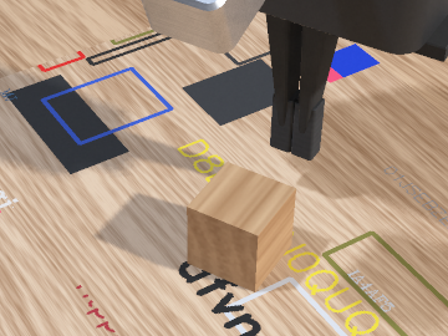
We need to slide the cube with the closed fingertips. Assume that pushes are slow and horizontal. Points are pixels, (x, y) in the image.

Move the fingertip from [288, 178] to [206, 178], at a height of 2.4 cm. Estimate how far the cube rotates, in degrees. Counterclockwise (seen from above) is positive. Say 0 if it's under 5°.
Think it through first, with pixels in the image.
In the image, it goes mostly left.
The center of mass is at [240, 226]. Projected to the push's height, it's at [241, 211].
The push's line passes above the center of mass.
Pushing left, above the center of mass, turns it counterclockwise.
Answer: 24
